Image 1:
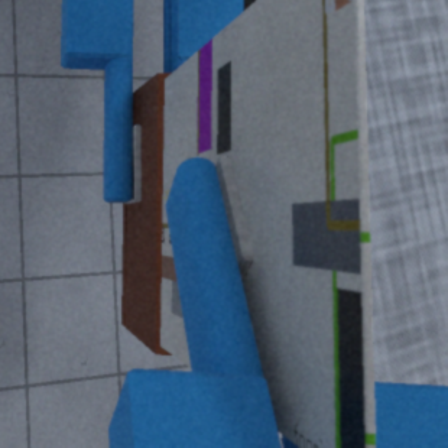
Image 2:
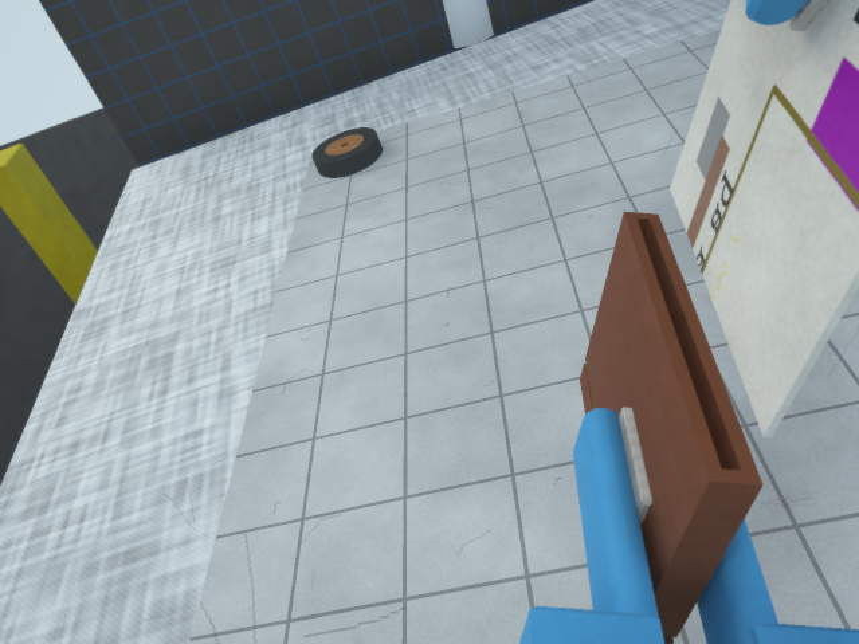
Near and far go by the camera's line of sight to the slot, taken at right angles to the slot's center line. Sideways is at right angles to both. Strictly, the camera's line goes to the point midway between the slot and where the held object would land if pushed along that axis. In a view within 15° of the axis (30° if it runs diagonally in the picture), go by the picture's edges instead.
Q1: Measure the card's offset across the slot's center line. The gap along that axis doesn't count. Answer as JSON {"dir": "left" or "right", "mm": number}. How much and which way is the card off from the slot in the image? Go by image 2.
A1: {"dir": "right", "mm": 2.6}
